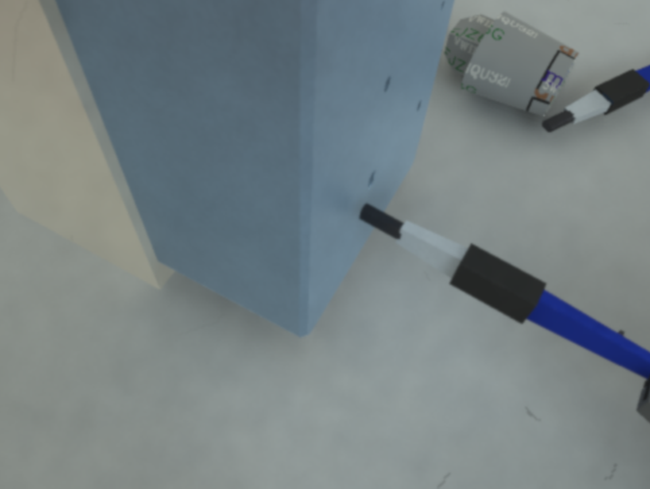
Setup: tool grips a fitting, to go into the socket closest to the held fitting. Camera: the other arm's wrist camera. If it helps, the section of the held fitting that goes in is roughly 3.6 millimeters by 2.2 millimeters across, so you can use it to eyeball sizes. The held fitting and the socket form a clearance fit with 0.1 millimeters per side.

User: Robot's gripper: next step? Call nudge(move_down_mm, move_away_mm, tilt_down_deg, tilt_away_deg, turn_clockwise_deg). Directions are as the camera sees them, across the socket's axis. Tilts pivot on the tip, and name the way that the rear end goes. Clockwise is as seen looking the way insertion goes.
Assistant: nudge(-5.8, 2.1, -3, 1, -5)

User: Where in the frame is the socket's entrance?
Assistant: (371, 179)

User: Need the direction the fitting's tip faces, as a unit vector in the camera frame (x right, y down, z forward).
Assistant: [-0.85, -0.47, 0.22]

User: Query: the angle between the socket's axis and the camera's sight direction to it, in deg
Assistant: 79

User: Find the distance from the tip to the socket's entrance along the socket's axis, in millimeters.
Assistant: 1

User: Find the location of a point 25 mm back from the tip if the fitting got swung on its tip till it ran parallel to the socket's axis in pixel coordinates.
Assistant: (492, 271)

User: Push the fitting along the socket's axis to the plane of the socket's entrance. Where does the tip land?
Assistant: (356, 207)
